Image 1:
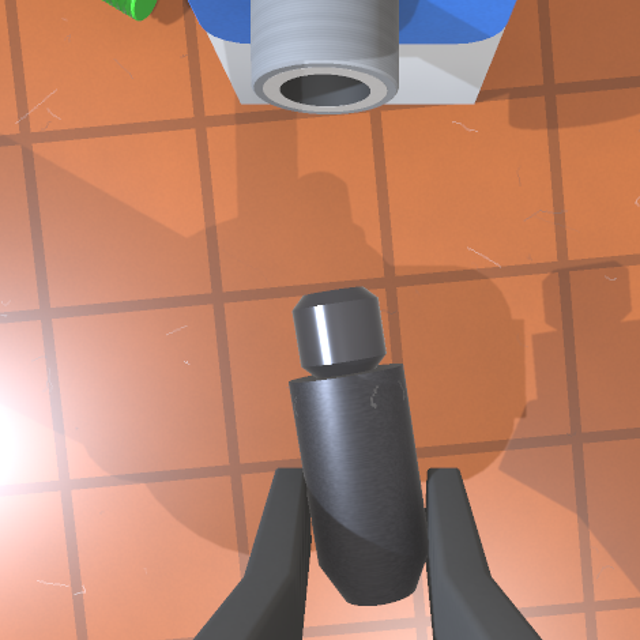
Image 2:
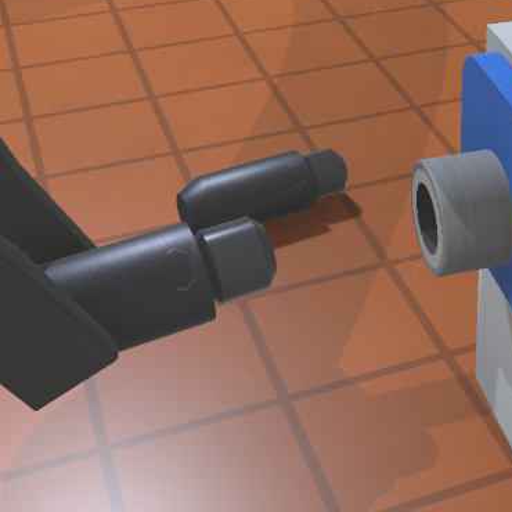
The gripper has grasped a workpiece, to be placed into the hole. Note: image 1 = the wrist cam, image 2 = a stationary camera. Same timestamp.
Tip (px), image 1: (333, 291)
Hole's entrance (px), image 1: (325, 91)
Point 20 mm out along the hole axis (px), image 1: (325, 212)
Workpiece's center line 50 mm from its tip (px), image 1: (377, 573)
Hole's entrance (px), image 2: (426, 218)
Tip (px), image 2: (267, 249)
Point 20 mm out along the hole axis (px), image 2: (332, 234)
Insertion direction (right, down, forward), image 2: [0.95, -0.15, 0.28]
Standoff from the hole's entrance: 33.3 mm
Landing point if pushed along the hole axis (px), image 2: (428, 221)
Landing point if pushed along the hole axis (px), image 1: (332, 91)
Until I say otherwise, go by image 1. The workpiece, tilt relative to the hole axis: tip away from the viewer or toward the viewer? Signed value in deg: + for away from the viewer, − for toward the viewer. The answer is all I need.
-3
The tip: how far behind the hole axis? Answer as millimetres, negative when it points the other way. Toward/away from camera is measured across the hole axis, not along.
-0.1
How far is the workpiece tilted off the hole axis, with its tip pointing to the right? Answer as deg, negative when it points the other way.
-9
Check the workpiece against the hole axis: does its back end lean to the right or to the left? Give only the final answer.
Right
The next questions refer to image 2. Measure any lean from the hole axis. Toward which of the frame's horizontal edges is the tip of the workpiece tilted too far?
Toward the top edge
